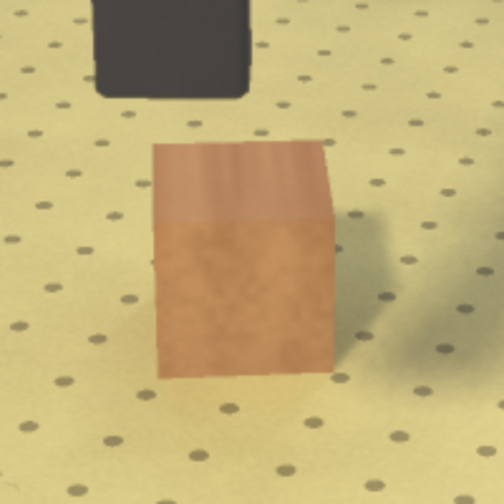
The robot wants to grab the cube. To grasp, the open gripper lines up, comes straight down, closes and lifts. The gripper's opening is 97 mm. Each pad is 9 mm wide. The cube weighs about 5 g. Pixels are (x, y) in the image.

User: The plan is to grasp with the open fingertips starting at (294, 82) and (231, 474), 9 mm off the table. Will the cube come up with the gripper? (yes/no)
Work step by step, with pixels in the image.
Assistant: Way in: clear.
The fingers overlap it by 11 mm from their tips.
Width at the pads: 21 mm
Once gripped, the pads press on it about 5° from head-on.
Weight: about 5 g
Center of mass: (242, 256), 3 mm horizontally from the middle of where it's gripped
The pads can hold that.
Answer: yes
